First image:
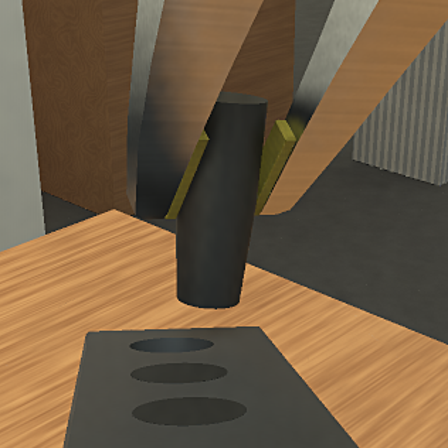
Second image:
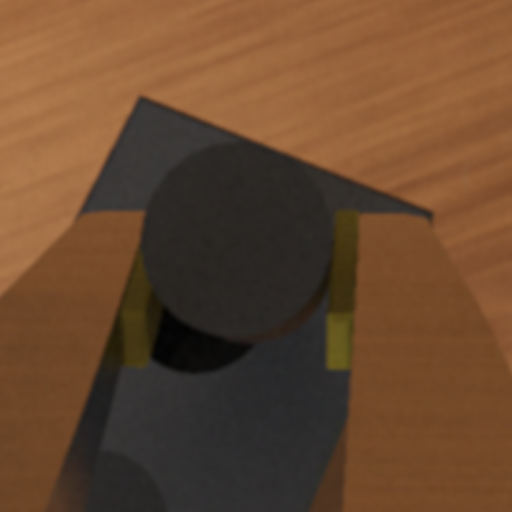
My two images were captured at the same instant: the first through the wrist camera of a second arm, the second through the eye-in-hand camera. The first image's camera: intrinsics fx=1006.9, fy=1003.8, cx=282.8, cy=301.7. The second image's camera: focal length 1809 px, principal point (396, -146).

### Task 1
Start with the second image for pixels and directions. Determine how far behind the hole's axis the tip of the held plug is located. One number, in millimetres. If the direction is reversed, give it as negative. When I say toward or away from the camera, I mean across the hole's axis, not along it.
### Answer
-2.3

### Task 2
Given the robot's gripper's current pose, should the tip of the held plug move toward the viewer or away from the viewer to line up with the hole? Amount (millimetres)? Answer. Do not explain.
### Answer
2.3 mm away

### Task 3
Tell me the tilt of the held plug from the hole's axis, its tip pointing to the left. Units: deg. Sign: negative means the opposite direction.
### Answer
-3

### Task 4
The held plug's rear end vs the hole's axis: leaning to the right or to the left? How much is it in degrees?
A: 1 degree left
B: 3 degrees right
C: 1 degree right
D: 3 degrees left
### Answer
D

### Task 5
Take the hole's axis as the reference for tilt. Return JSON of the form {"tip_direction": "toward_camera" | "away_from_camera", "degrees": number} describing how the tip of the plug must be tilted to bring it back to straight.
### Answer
{"tip_direction": "toward_camera", "degrees": 11}

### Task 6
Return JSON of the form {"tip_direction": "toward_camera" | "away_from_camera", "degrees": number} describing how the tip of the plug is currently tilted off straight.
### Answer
{"tip_direction": "away_from_camera", "degrees": 11}
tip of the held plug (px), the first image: (208, 298)
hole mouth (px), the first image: (171, 344)
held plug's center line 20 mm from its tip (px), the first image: (216, 192)
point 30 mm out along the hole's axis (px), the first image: (168, 178)
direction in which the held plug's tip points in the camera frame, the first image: [-0.10, 0.94, 0.31]
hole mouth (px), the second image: (198, 299)
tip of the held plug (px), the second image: (266, 278)
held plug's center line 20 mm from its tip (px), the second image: (251, 258)
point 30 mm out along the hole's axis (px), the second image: (168, 202)
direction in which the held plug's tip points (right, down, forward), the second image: [0.00, 0.31, 0.95]
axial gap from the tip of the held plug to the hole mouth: 7.9 mm
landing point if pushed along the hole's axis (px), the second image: (270, 301)
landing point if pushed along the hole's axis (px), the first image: (208, 340)
